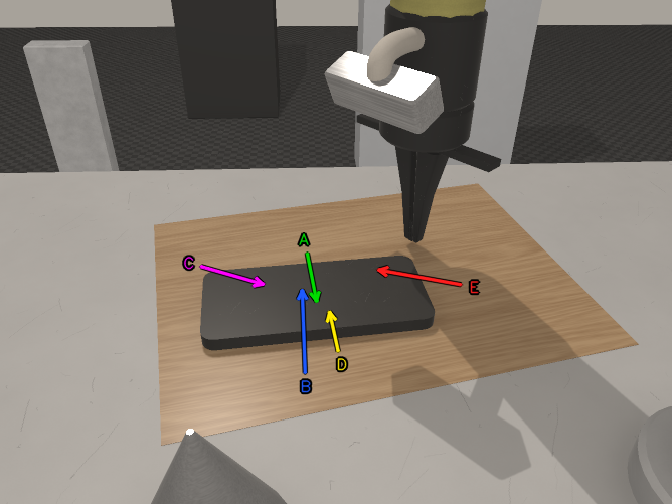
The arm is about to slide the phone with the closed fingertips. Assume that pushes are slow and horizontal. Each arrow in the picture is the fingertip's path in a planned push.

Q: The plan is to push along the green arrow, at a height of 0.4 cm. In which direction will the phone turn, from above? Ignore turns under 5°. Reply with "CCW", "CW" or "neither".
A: neither
